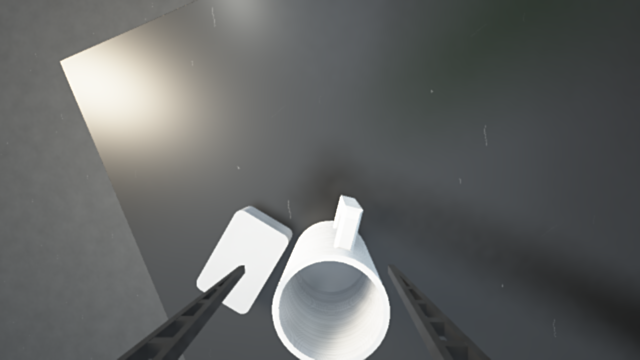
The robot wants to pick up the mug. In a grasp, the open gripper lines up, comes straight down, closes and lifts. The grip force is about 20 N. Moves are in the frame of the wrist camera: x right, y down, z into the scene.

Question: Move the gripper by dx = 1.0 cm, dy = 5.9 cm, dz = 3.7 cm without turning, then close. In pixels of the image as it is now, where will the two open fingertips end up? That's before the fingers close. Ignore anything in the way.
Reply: (274, 331) and (387, 332)

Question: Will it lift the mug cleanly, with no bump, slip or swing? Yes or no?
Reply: No

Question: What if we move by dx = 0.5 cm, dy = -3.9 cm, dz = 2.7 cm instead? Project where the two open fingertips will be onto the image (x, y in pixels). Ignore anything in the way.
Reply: (264, 199) and (384, 198)

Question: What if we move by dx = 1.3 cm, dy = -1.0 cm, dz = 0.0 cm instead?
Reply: (267, 252) and (410, 251)

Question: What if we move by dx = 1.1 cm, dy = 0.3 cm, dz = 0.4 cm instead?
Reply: (265, 272) and (404, 271)

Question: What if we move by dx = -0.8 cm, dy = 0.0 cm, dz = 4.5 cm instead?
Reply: (252, 248) and (360, 247)

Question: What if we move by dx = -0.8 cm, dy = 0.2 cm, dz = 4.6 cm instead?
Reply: (252, 250) and (360, 249)

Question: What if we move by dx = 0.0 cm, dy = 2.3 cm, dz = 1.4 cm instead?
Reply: (251, 296) and (381, 297)

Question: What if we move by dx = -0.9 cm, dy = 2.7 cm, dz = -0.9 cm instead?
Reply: (223, 324) and (375, 325)

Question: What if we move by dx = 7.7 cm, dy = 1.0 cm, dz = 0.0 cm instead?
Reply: (376, 285) and (522, 285)
